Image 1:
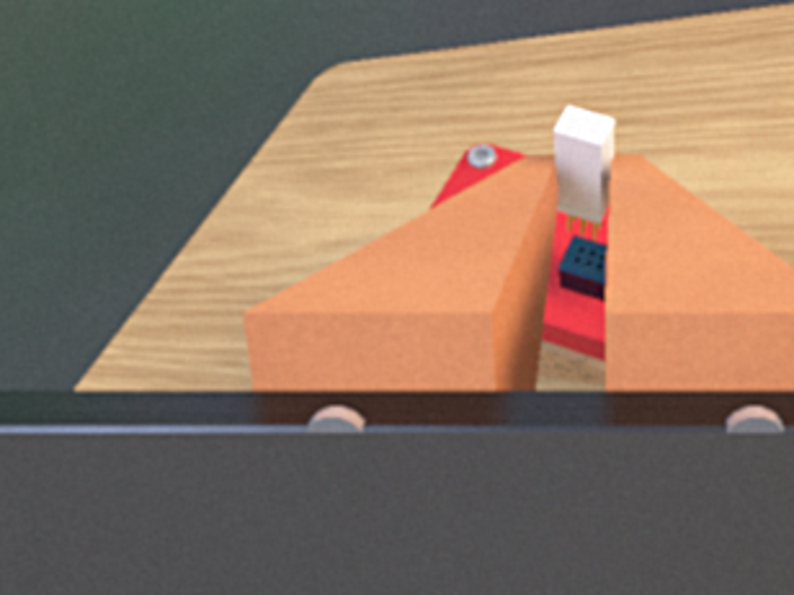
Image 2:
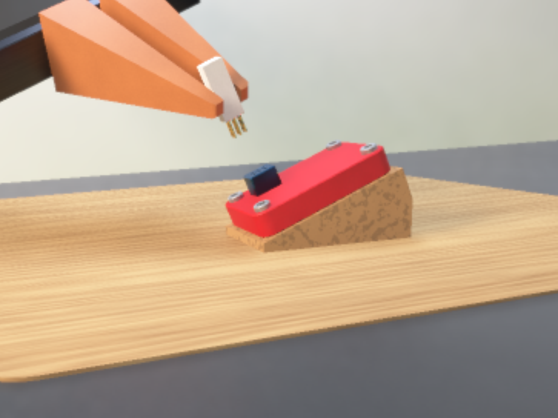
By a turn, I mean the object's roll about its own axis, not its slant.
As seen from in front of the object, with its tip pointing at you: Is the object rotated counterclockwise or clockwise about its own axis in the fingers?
Counterclockwise

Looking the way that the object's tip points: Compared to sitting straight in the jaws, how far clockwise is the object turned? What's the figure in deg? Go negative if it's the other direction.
20

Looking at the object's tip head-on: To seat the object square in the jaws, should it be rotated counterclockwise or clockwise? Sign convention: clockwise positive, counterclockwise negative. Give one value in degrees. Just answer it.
20
